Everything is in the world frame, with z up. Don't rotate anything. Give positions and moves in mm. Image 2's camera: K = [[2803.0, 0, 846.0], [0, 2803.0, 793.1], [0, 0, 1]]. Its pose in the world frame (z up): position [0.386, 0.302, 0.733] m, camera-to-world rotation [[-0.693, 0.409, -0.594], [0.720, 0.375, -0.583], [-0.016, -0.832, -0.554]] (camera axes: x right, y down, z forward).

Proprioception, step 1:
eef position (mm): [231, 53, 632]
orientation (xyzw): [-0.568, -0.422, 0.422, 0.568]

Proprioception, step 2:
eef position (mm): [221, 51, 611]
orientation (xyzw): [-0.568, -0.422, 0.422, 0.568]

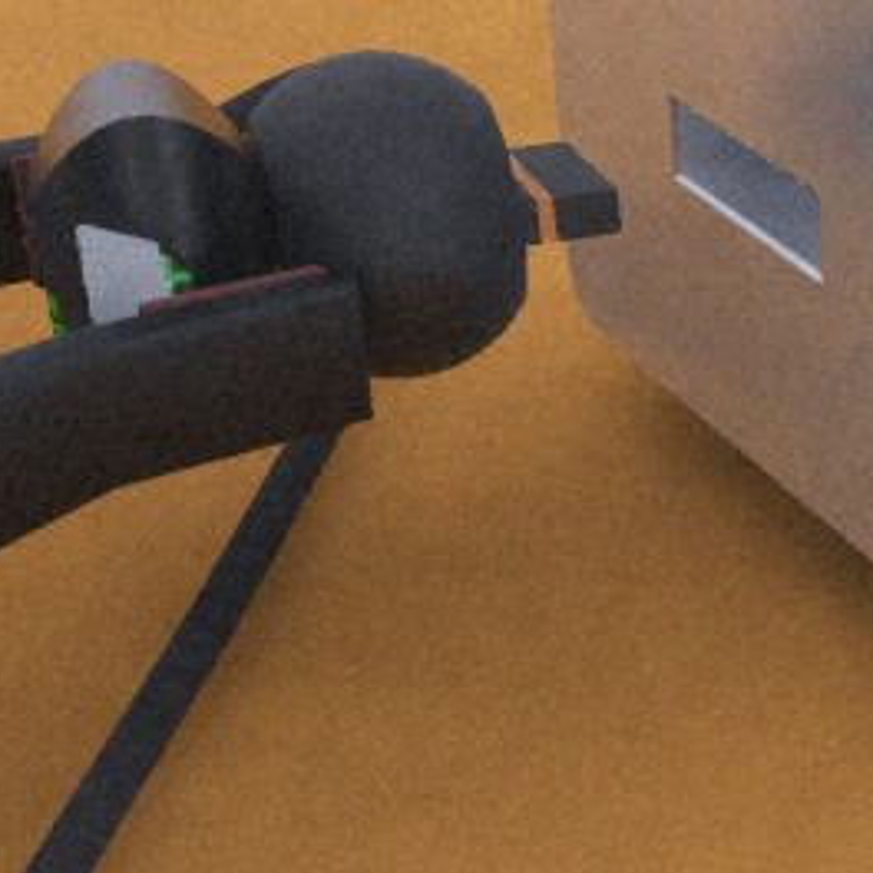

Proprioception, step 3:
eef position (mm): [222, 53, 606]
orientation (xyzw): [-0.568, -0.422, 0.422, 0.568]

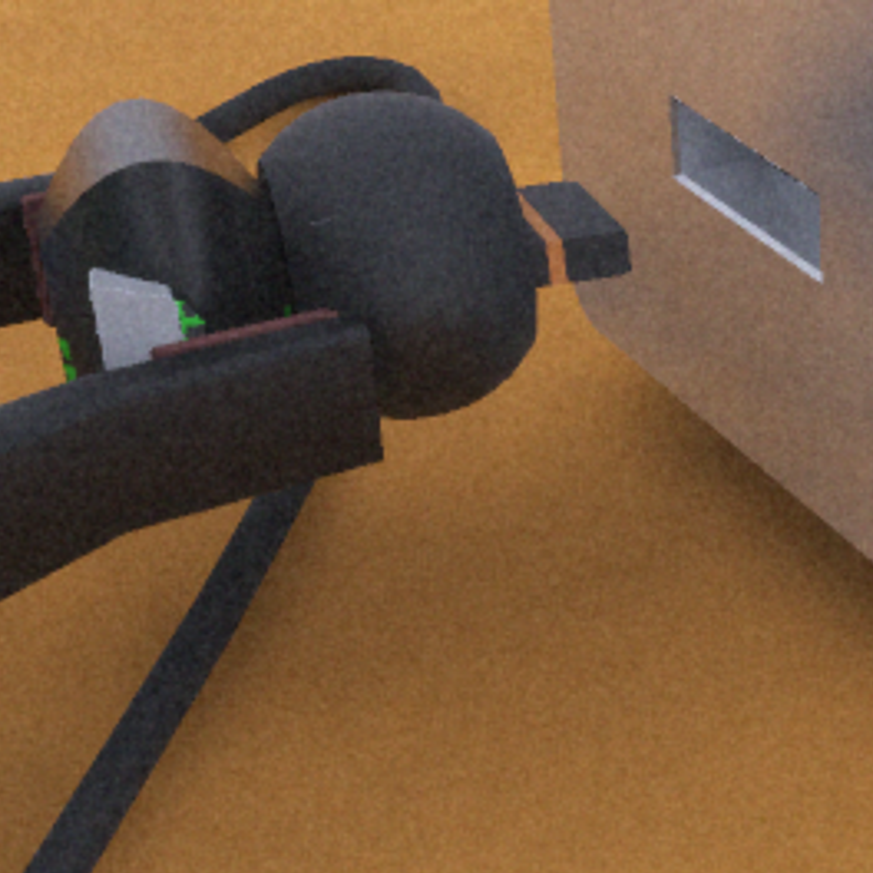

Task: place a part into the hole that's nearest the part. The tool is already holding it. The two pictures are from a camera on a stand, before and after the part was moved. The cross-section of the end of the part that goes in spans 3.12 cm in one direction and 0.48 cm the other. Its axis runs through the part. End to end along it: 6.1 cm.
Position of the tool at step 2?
[221, 51, 611]
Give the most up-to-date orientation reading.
[-0.568, -0.422, 0.422, 0.568]
